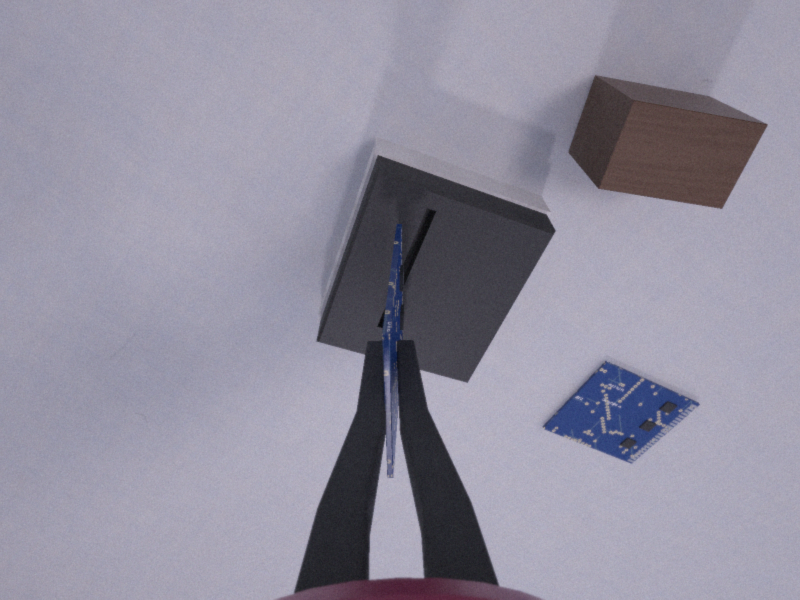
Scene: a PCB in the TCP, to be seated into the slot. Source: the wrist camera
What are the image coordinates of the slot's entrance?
(404, 272)
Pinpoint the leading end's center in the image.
(399, 290)
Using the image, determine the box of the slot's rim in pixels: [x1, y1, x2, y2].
[376, 208, 436, 329]
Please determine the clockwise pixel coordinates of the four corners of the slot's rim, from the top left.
(426, 208), (436, 211), (385, 329), (376, 326)
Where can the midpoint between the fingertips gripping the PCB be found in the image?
(390, 354)
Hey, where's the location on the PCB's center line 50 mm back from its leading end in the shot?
(390, 394)
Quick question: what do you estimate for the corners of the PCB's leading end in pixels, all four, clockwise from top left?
(396, 225), (401, 225), (402, 346), (398, 346)
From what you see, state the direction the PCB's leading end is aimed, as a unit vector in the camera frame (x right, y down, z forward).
[0.05, -0.54, 0.84]
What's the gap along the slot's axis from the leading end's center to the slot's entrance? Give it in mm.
7.1 mm
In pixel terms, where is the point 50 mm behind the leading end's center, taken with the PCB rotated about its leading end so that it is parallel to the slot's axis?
(400, 397)
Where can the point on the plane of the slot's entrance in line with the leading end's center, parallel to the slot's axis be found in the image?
(399, 278)
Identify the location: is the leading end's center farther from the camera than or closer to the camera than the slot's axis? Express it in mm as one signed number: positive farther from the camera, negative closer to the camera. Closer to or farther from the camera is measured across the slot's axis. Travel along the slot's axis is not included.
2.3
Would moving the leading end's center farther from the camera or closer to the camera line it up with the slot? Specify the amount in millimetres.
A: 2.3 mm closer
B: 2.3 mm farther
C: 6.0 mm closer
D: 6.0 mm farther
A
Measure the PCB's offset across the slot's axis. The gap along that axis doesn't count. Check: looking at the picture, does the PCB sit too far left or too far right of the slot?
Too far left
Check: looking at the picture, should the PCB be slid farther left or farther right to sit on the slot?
Farther right
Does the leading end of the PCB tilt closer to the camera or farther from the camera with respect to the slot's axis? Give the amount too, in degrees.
Farther, 1°
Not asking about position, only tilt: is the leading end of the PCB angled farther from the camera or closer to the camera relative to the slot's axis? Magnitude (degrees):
Farther, 1°
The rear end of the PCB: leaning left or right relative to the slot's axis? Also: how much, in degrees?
Left, 3°
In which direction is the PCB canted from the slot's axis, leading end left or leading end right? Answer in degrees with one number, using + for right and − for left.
3
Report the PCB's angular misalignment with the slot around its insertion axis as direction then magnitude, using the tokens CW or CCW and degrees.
CCW 21
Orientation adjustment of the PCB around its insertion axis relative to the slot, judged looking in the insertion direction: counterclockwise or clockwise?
clockwise
